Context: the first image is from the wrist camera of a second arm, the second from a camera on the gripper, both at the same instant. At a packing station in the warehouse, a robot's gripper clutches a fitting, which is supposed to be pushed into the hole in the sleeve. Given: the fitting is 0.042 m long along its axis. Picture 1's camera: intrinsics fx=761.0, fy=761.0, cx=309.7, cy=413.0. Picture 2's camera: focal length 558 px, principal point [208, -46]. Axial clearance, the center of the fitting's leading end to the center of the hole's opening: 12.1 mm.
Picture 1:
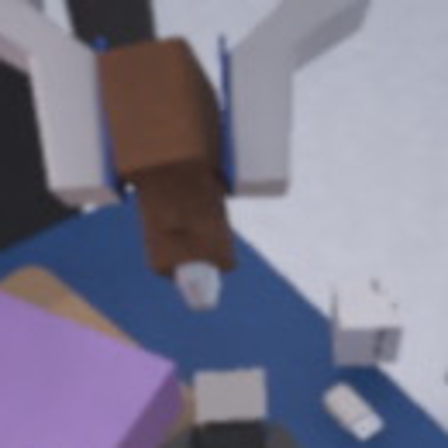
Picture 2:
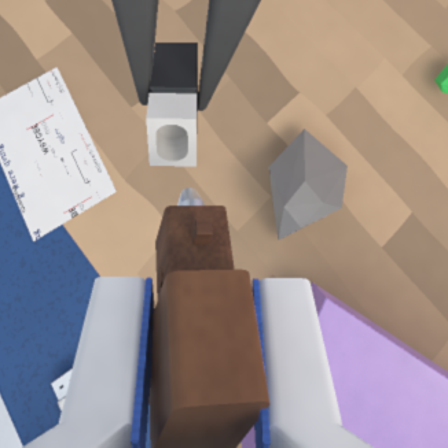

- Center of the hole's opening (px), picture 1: [229, 372]
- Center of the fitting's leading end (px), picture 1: [202, 306]
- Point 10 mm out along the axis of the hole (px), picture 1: [226, 316]
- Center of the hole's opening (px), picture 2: [172, 143]
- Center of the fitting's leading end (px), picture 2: [187, 196]
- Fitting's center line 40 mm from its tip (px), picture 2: [205, 418]
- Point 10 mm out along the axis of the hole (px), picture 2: [169, 180]
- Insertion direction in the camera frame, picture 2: [0.00, -0.55, 0.83]
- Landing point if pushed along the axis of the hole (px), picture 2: [189, 150]
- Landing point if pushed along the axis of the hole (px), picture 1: [207, 373]
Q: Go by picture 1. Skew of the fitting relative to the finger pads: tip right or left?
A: Right
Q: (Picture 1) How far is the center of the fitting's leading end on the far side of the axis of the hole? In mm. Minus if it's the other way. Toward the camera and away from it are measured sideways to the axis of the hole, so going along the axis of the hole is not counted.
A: 3.0
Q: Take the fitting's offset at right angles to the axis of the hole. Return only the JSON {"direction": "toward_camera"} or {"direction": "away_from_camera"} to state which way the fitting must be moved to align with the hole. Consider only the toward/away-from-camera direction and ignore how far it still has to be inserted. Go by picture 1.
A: {"direction": "toward_camera"}
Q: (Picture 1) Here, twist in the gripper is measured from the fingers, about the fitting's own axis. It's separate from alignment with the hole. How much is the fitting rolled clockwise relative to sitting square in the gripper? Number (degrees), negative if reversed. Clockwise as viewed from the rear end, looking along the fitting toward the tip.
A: 11
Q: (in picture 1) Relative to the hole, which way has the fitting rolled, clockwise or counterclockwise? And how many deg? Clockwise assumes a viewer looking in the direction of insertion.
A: Clockwise, 11°
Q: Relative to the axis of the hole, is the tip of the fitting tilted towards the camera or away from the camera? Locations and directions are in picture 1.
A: Towards
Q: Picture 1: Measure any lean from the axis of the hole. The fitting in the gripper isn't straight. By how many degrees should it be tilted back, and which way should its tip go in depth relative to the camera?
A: 4°, tip away from the camera
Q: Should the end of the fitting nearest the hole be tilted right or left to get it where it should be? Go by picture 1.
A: left
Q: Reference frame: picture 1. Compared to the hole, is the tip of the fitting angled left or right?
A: Right.
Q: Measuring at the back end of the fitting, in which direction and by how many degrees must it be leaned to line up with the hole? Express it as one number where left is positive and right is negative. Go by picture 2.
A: +7°
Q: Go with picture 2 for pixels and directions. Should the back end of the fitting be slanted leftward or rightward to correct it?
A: It should be slanted leftward.
